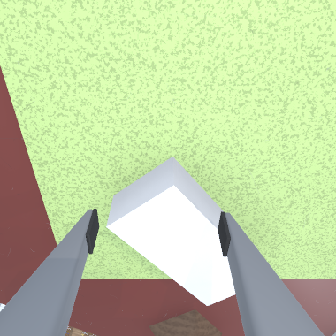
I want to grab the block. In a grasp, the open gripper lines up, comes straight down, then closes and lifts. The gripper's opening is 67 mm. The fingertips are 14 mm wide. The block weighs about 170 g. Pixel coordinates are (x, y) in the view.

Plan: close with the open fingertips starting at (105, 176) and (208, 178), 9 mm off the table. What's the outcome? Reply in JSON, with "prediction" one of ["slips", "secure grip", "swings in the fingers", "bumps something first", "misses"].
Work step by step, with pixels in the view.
Way in: clear.
The fingers overlap it by 22 mm from their tips.
They meet a corner or a slope.
That's too steep for friction to hold.
Answer: {"prediction": "slips"}
